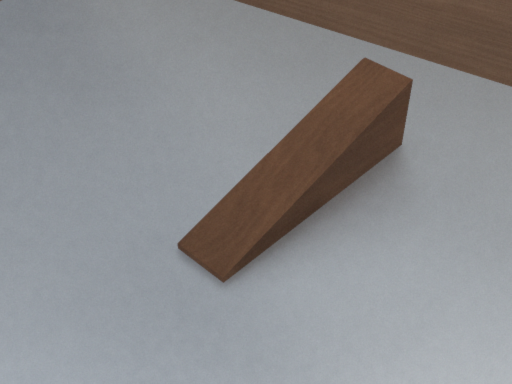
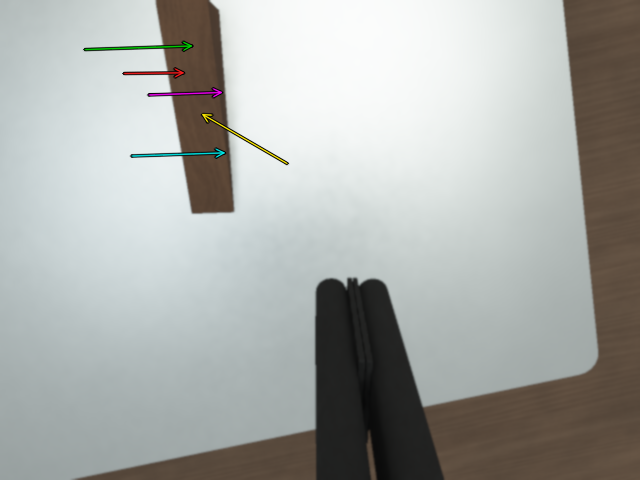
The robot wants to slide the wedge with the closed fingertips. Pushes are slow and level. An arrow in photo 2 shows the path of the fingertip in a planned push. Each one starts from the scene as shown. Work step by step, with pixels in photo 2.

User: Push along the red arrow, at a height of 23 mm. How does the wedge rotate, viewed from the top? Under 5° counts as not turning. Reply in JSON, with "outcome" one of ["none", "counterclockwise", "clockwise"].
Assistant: Center of mass: (198, 86)
Path: (124, 73) to (183, 72)
Looking along the push, its line passes 7 mm left of the center of mass.
Pushing on the left turns it clockwise.
Answer: {"outcome": "clockwise"}

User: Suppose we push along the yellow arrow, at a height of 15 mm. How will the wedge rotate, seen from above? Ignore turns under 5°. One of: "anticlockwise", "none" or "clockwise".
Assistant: Center of mass: (198, 86)
Path: (287, 163) to (202, 114)
Looking along the push, its line passes 12 mm left of the center of mass.
Pushing on the left turns it clockwise.
Answer: clockwise

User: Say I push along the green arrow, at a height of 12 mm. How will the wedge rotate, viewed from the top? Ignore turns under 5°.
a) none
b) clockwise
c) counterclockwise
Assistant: Center of mass: (198, 86)
Path: (84, 49) to (191, 46)
Looking along the push, its line passes 22 mm left of the center of mass.
Pushing on the left turns it clockwise.
Answer: b
